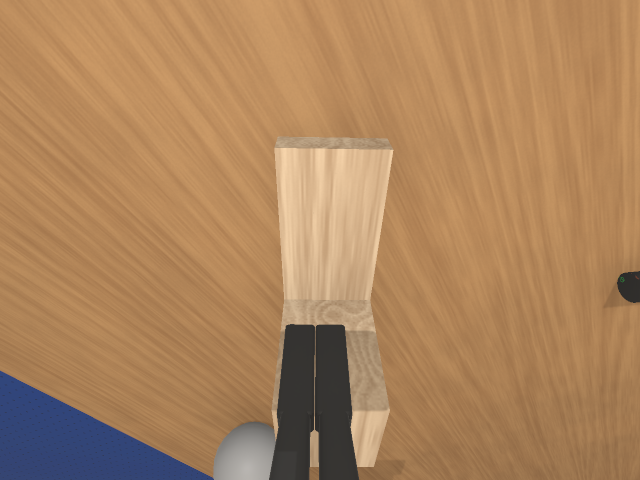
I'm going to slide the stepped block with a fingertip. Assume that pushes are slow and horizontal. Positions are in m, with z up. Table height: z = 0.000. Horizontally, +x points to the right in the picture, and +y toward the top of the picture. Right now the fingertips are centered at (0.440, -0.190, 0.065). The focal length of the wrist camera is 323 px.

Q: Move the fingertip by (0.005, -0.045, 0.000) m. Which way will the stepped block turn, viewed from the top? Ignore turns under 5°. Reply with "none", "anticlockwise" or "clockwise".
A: none

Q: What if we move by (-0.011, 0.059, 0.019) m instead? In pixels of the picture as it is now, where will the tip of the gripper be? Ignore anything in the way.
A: (243, 196)

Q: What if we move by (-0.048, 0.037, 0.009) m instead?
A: (103, 264)

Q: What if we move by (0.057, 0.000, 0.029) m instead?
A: (547, 430)

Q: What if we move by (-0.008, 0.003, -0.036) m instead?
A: (295, 256)
